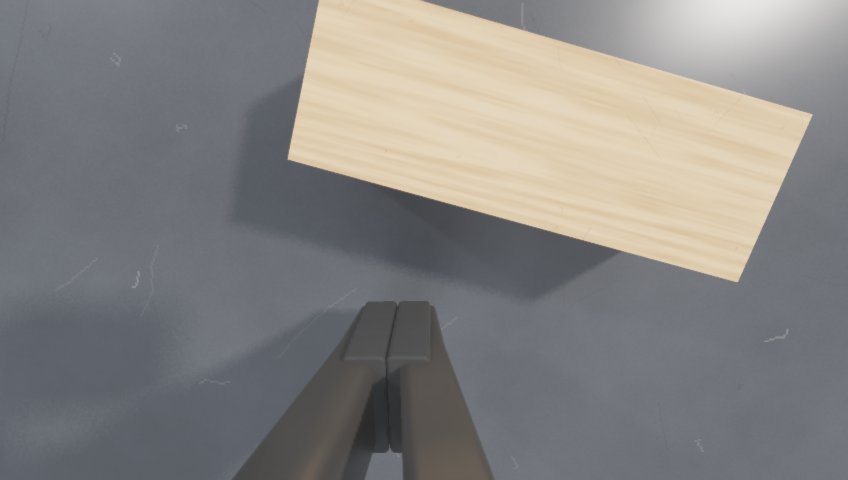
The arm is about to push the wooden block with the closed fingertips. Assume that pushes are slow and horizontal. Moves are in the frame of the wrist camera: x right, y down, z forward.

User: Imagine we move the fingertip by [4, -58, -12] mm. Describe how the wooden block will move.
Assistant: It slides, and turns clockwise by about 25° (seen from above).

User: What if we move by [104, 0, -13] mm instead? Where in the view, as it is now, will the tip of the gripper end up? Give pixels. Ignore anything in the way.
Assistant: [800, 351]

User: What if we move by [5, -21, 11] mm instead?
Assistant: [416, 263]

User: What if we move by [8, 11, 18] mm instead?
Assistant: [427, 359]
